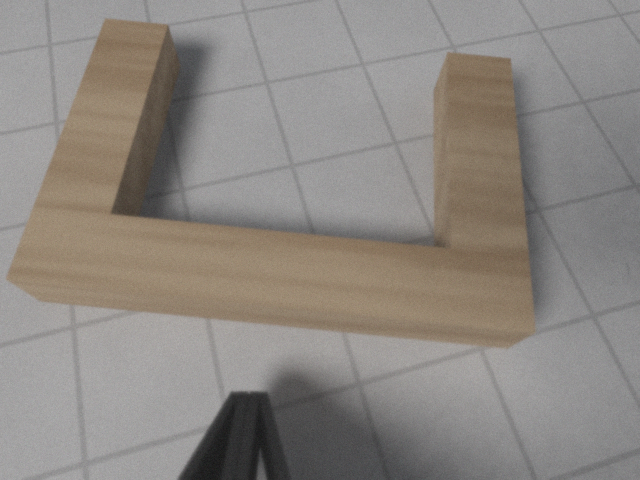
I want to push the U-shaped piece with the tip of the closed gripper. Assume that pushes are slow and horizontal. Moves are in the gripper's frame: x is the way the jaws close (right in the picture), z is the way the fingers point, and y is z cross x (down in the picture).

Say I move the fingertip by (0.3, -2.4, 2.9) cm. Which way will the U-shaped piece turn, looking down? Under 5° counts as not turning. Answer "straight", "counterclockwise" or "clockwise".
straight

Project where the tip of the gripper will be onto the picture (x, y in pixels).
(274, 245)

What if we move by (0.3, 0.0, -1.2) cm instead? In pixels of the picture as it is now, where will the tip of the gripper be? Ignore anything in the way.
(260, 465)

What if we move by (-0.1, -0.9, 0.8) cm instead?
(249, 356)
